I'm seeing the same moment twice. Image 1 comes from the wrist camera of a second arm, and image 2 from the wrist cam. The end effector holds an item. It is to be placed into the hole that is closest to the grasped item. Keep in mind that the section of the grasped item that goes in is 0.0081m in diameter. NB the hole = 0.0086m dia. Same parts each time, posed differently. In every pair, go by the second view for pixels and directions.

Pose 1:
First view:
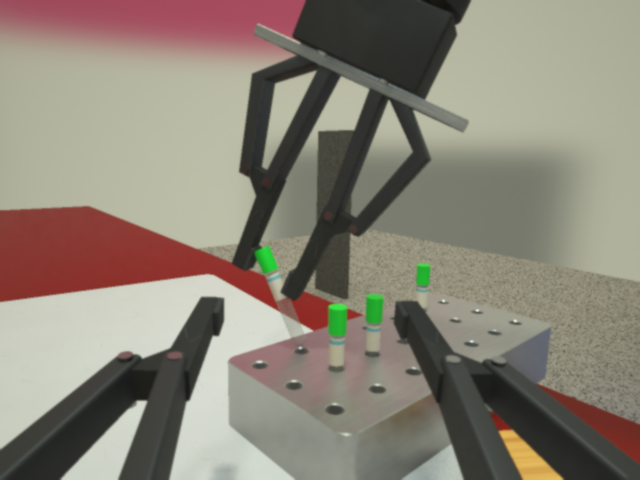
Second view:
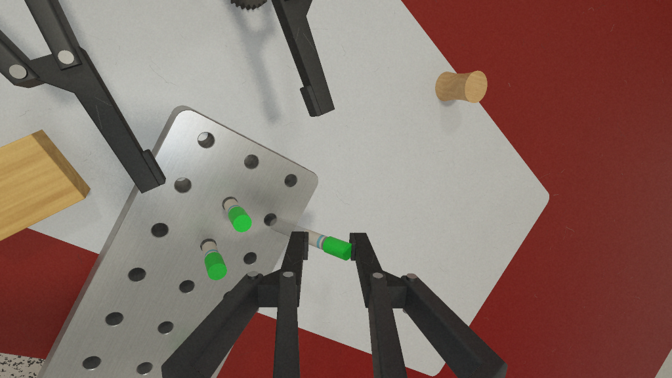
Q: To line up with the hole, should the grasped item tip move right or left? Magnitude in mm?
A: 0.2 mm left
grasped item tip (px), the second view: (272, 223)
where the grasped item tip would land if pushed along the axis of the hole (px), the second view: (271, 221)
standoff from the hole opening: 2.4 mm

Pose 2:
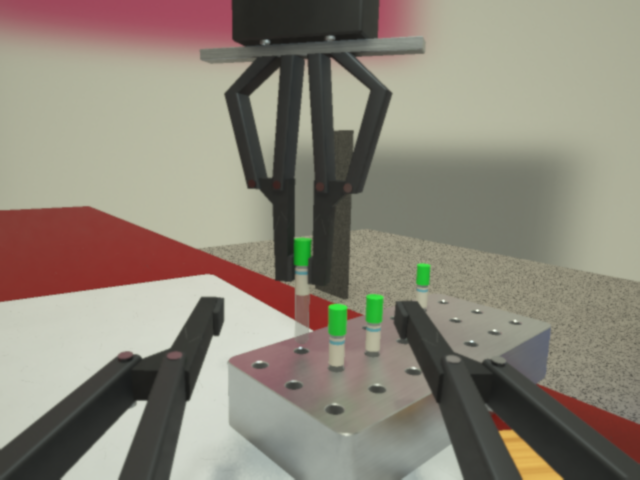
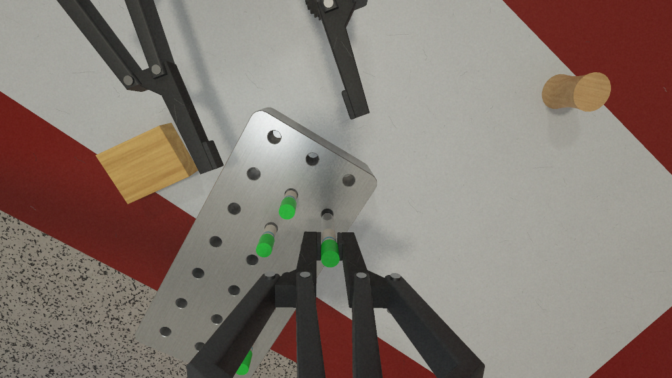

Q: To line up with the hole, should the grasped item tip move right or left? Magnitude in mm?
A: 0.0 mm

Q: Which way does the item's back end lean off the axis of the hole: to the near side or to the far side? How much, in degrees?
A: 0.0°
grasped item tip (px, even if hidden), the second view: (327, 216)
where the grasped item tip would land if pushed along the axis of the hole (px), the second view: (327, 214)
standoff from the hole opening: 4.6 mm

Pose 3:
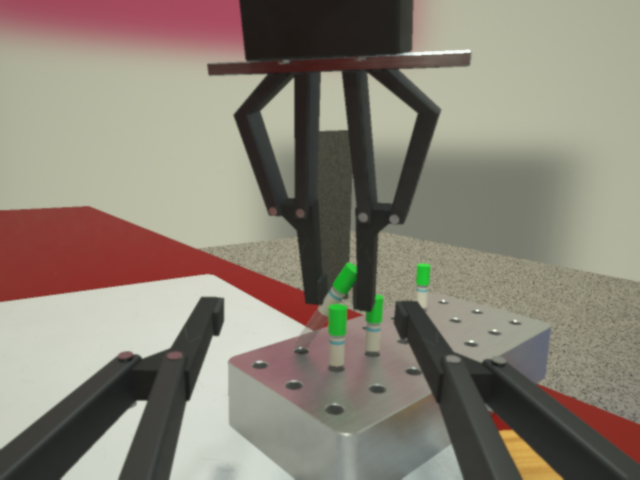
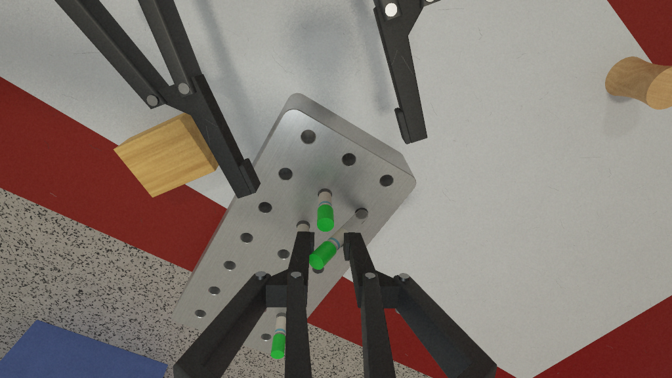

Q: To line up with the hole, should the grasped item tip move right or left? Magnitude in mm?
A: 2.0 mm left

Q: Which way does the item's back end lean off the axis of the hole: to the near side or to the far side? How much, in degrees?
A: 10.7° to the near side
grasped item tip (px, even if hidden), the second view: (364, 213)
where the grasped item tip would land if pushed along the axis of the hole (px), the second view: (364, 212)
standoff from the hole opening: 0.8 mm
